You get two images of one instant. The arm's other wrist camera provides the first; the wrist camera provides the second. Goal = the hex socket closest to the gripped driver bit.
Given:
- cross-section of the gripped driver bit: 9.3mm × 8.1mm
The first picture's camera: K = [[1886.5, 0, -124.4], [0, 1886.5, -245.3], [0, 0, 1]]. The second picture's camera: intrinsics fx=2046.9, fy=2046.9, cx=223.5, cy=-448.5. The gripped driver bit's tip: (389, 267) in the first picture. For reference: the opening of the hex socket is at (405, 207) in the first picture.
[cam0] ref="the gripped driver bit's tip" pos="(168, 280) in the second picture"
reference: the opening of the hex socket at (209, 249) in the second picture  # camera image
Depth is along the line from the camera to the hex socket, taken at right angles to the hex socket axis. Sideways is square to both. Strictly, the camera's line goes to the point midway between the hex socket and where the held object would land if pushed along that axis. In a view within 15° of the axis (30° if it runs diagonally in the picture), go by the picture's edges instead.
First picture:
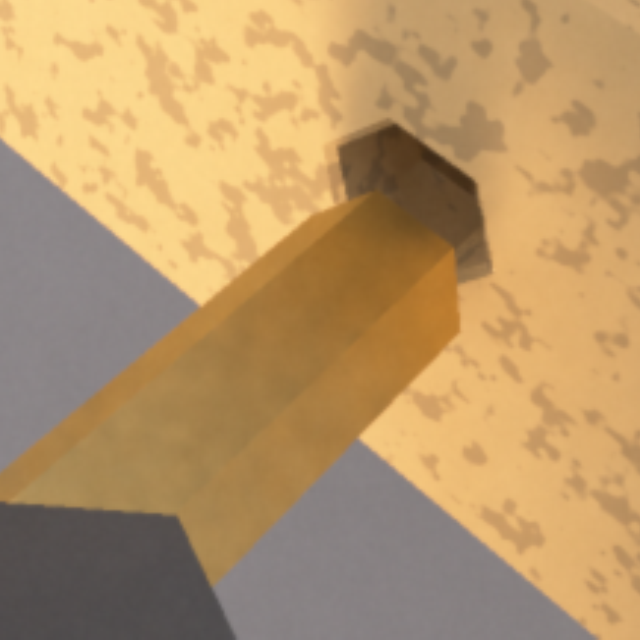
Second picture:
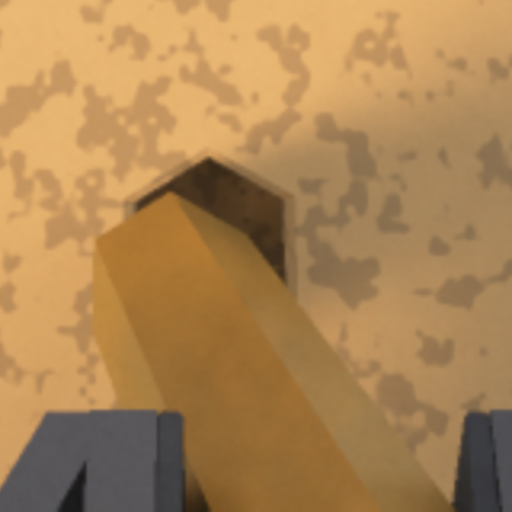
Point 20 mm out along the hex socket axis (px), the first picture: (172, 428)
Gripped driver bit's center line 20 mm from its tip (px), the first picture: (178, 461)
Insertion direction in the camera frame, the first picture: [0.71, -0.36, 0.61]
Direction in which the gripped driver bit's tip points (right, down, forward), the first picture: [0.66, -0.24, 0.71]
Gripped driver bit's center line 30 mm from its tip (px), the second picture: (274, 475)
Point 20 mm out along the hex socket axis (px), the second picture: (205, 348)
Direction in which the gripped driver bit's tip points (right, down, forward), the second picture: [-0.16, 0.10, 0.98]
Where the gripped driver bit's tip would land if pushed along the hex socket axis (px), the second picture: (169, 271)
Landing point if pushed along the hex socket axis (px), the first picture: (410, 246)
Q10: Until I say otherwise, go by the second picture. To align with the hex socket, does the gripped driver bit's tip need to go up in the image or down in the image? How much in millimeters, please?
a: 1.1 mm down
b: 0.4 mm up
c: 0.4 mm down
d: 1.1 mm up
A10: d
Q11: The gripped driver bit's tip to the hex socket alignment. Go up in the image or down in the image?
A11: Up
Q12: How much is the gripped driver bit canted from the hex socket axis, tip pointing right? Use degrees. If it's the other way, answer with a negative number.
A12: -10
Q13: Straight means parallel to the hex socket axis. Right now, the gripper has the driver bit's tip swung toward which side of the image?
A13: Left
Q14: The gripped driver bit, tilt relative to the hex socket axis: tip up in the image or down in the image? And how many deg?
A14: Up, 1°
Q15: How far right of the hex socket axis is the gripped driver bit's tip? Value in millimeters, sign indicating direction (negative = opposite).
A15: -2.1
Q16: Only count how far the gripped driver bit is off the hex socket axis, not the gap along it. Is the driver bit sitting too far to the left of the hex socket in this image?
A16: Yes
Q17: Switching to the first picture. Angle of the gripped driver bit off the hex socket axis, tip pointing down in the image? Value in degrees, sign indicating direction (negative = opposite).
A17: 1
